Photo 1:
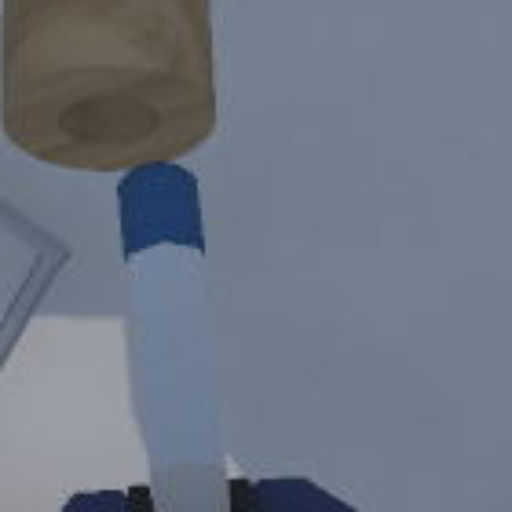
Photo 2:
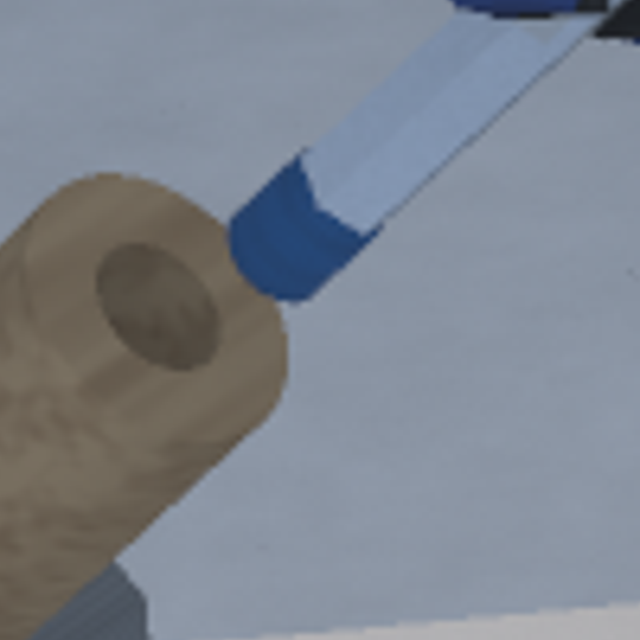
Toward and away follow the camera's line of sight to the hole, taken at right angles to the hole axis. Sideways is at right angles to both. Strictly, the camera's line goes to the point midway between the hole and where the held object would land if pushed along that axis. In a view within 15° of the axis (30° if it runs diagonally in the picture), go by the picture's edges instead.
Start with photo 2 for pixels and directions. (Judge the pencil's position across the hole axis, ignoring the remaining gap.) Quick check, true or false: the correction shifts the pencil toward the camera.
True
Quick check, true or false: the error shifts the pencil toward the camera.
False
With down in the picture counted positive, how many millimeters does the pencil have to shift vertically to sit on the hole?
-3 mm
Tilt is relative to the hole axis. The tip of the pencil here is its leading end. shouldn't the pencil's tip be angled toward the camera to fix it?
no
